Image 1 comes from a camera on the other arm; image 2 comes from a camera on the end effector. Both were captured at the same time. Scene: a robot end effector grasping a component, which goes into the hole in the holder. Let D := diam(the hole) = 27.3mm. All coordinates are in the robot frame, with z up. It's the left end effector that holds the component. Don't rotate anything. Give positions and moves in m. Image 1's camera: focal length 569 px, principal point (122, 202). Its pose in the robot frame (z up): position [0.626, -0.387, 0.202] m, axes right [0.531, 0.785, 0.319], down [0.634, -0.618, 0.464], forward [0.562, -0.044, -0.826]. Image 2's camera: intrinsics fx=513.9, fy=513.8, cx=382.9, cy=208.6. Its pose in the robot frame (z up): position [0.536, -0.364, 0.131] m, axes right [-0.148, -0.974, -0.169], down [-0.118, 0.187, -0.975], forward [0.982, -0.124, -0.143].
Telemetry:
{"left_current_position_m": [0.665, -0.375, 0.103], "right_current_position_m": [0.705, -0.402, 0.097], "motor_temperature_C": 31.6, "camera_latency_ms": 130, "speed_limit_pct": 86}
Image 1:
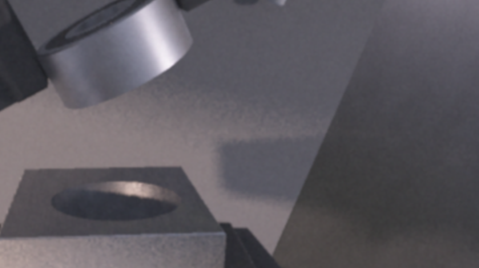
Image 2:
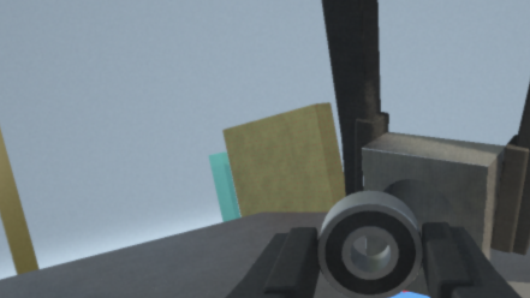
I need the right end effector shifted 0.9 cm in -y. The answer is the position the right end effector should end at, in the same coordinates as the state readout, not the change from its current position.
[0.705, -0.411, 0.097]
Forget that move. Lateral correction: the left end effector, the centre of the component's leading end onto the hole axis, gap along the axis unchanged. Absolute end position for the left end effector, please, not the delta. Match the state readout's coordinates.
[0.666, -0.376, 0.096]
